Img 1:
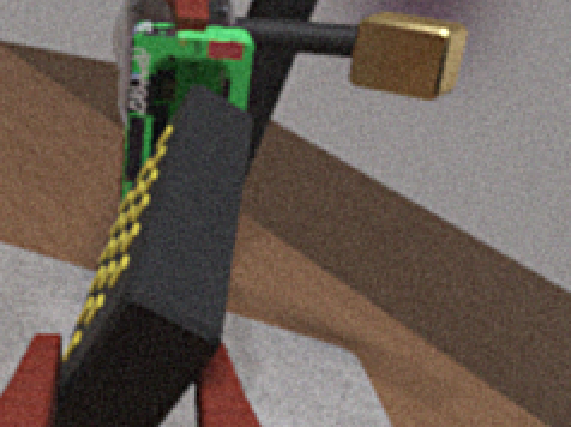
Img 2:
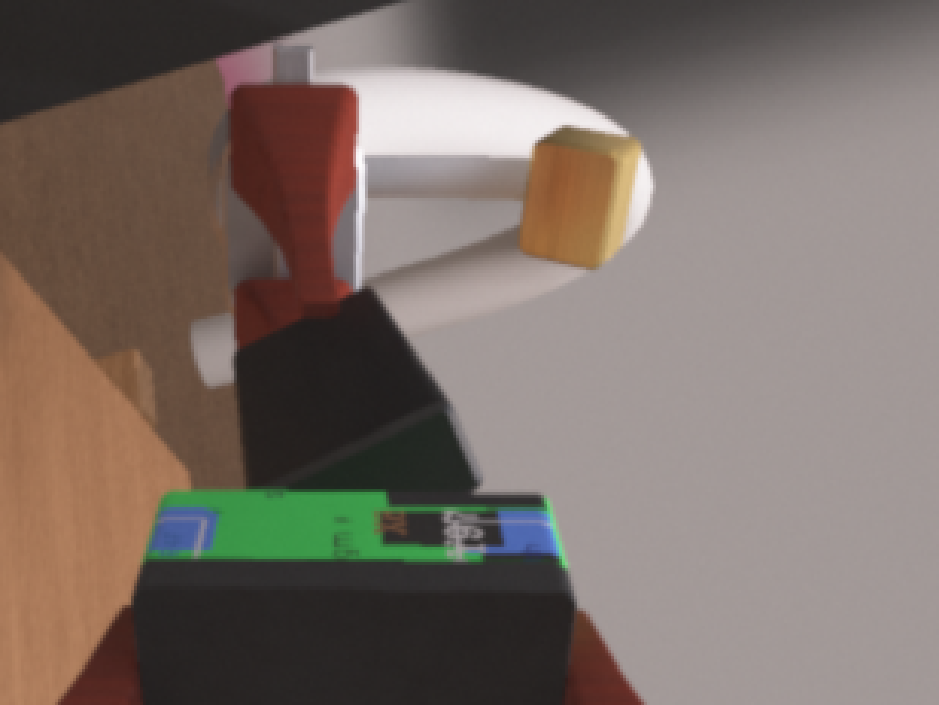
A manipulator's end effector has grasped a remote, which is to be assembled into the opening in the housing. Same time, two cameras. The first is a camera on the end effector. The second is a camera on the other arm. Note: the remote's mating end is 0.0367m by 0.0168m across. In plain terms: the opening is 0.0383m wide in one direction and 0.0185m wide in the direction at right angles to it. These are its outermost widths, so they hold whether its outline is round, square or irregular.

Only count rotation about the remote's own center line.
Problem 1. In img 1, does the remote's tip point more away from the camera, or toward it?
away

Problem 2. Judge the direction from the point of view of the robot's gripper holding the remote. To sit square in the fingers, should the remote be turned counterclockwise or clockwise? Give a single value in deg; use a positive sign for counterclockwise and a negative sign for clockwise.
26

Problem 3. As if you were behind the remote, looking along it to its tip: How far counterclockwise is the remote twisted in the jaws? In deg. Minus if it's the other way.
-26

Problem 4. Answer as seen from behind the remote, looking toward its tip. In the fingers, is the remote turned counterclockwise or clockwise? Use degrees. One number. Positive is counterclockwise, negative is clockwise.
-26
